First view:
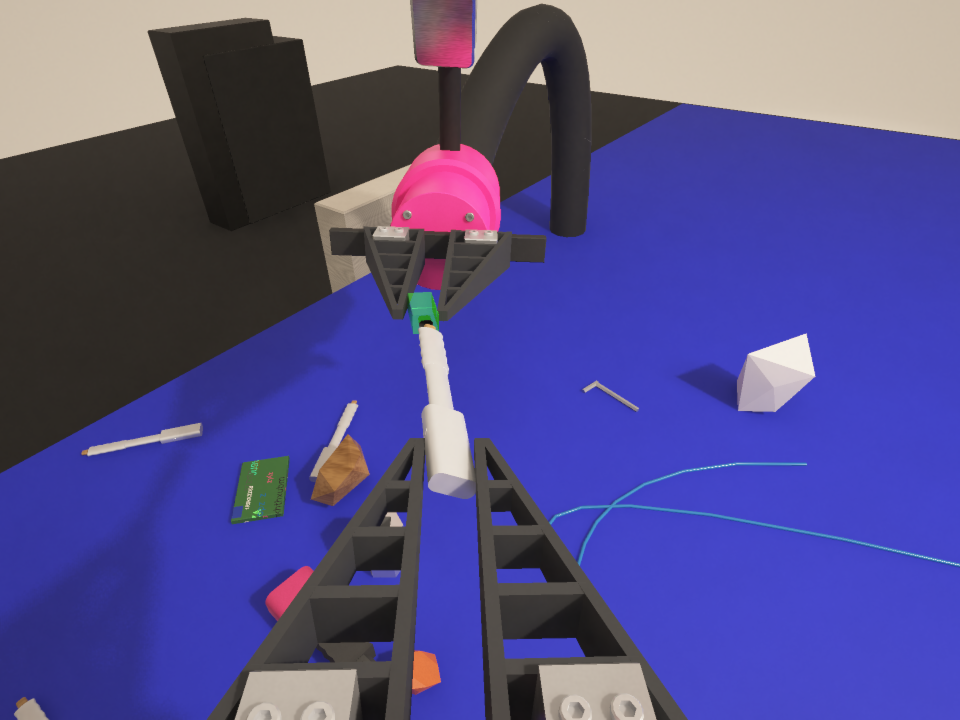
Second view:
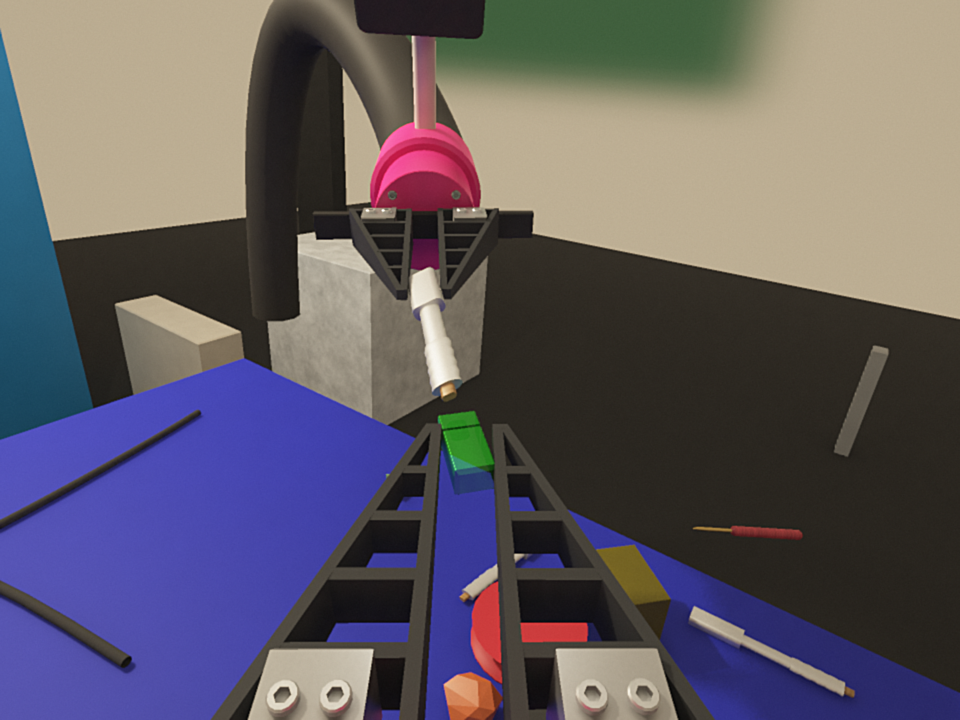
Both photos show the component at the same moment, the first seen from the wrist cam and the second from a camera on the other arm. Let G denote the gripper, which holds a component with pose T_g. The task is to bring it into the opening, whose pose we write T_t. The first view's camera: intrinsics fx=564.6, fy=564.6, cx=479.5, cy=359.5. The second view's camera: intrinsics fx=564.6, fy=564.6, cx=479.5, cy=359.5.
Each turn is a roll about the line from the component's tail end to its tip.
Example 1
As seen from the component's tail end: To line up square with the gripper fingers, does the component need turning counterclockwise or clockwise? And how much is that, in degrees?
counterclockwise, 24.0°
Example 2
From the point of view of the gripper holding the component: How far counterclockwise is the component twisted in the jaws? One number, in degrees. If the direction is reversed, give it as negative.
-24.0
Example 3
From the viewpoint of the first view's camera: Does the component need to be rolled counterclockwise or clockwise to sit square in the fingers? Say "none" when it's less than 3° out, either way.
counterclockwise
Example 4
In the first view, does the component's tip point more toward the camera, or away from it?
away
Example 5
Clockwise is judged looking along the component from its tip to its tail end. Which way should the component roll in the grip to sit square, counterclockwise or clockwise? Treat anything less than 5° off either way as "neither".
clockwise
